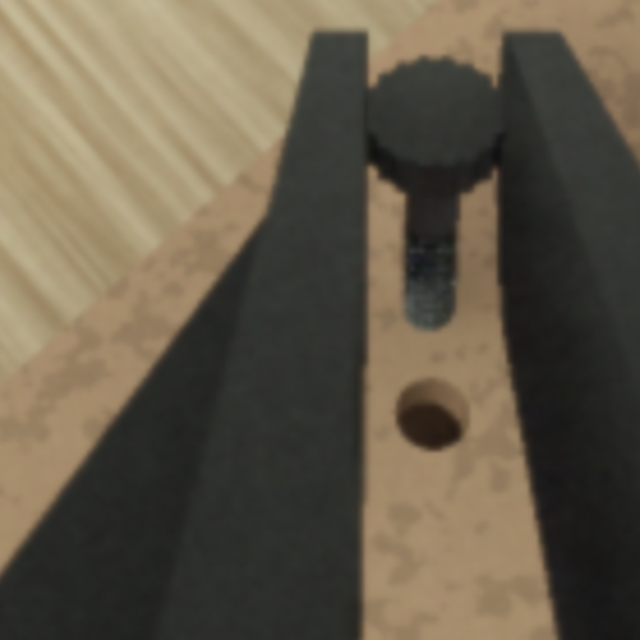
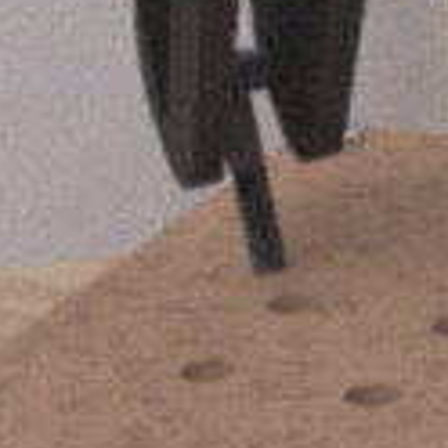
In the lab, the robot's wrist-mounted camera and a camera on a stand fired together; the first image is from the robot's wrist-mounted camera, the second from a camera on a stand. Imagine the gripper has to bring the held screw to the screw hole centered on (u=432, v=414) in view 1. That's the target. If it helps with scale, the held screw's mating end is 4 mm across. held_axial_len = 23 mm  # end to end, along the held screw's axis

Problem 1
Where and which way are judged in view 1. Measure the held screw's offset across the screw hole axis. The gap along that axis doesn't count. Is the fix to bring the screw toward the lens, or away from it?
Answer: Toward the lens, 7.5 mm.
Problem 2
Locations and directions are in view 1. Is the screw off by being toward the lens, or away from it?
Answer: Away from the lens, 7.5 mm.
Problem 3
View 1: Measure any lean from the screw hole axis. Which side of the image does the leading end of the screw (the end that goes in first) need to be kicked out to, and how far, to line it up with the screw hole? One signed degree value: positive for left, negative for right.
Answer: 6.1°
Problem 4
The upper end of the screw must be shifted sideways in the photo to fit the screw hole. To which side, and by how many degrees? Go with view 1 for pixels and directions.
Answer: Right, 6.1°
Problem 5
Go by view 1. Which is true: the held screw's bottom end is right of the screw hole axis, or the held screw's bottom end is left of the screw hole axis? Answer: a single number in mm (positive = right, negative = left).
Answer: -2.0
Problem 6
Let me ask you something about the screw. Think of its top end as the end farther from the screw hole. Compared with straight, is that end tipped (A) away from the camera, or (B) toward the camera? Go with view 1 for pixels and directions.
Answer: A
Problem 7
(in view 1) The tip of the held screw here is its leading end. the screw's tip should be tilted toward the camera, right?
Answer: no
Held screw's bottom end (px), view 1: (428, 310)
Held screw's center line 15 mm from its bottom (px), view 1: (432, 185)
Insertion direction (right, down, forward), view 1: [-0.06, 0.51, 0.86]
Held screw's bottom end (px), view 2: (271, 271)
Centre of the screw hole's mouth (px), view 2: (294, 303)
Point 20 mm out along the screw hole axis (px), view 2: (274, 122)
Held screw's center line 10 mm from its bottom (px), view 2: (250, 179)
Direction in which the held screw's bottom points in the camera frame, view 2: [0.23, 0.97, 0.07]
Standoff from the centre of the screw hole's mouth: 0.8 mm
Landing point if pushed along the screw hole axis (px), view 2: (271, 278)
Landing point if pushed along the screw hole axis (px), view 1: (427, 314)
